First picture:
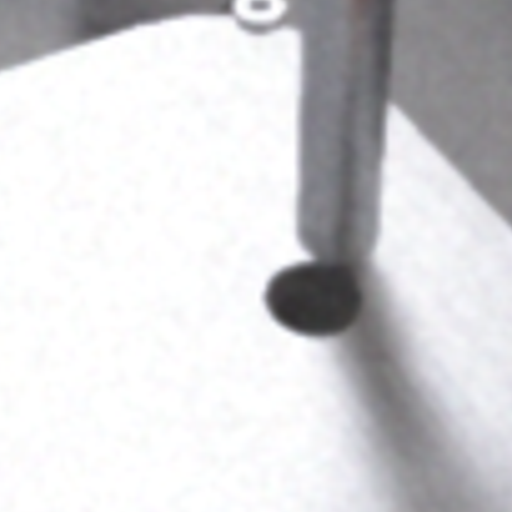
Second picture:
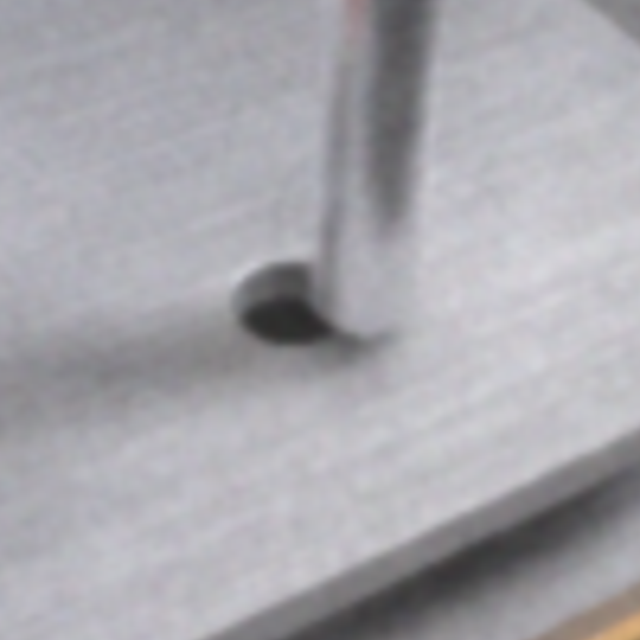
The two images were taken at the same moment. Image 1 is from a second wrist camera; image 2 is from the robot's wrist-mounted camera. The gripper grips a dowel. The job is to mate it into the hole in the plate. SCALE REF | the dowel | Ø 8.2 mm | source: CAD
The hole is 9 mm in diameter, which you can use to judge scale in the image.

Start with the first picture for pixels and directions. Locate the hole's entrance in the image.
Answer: x=312, y=298
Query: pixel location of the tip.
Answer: x=336, y=236
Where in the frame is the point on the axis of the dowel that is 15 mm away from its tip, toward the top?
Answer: x=342, y=116
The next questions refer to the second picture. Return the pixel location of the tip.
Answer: x=364, y=299
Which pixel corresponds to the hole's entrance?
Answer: x=290, y=300
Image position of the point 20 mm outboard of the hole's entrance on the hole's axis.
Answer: x=299, y=94
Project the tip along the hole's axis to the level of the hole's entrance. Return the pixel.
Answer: x=362, y=325
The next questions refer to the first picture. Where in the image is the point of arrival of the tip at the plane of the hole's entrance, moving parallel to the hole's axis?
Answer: x=335, y=256
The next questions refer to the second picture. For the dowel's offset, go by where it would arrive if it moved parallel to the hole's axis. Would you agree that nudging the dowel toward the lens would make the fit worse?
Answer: Yes
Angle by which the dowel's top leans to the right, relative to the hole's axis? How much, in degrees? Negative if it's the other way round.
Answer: 0
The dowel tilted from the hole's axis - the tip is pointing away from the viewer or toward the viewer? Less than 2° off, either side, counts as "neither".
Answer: neither
